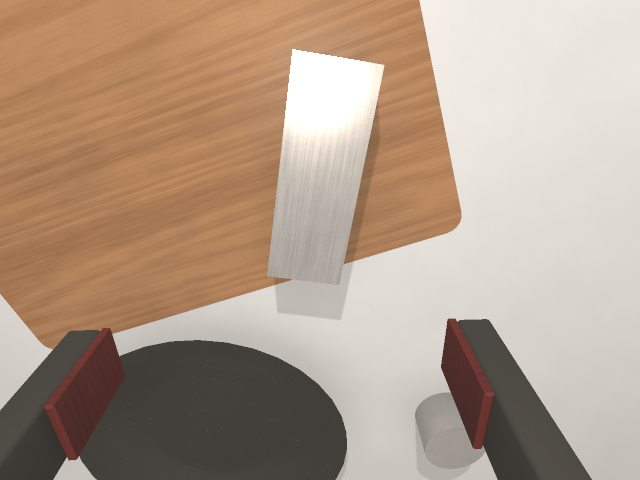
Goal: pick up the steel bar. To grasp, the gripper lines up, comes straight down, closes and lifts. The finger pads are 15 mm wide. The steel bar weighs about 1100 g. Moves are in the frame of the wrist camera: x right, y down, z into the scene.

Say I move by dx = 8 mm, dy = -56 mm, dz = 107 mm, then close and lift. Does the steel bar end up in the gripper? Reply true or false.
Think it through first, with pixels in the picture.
Open fingertips: (240, 182) and (393, 178)
Their height above the table: 33 mm
Way in: clear.
Between the pads: nothing. They close 6 mm short of it.
Answer: false

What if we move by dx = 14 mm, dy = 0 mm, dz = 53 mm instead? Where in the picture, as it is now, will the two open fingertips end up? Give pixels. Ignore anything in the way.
(227, 311) and (436, 306)

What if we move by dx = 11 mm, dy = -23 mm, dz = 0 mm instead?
(165, 254) and (490, 245)

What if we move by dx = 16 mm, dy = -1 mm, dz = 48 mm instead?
(230, 312) and (447, 306)
